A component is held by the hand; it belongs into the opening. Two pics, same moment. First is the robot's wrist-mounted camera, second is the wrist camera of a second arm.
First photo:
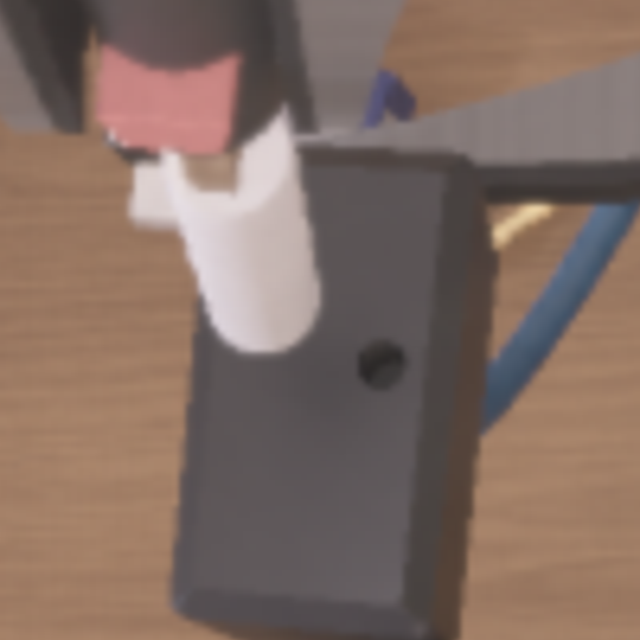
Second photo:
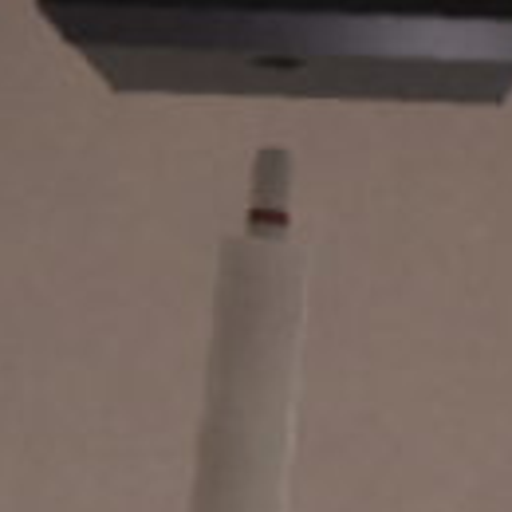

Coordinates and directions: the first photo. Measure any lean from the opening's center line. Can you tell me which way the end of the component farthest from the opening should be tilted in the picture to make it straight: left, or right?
Left
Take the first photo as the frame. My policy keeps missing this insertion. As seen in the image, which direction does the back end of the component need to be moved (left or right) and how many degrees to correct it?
Left, 6 degrees
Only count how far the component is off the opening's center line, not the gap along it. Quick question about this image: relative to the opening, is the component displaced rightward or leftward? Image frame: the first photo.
It's displaced leftward.
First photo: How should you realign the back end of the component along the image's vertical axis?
Tilt it down
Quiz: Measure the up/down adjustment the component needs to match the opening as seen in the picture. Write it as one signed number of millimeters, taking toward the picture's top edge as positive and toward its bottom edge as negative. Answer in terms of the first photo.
-1.5 mm
